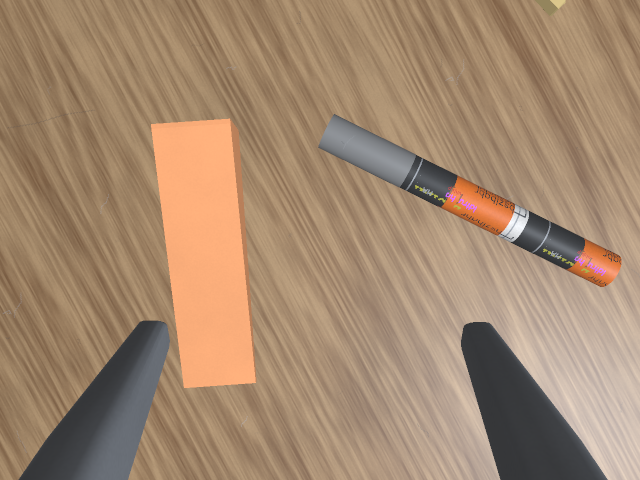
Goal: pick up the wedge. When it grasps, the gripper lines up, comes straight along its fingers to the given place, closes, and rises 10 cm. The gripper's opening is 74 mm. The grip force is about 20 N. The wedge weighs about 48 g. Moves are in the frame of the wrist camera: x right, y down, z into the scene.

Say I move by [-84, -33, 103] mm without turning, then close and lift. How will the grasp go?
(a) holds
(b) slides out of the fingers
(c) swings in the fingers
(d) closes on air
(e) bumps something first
e

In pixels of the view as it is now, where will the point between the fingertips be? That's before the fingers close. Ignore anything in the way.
[126, 218]

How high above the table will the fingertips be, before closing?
9 mm
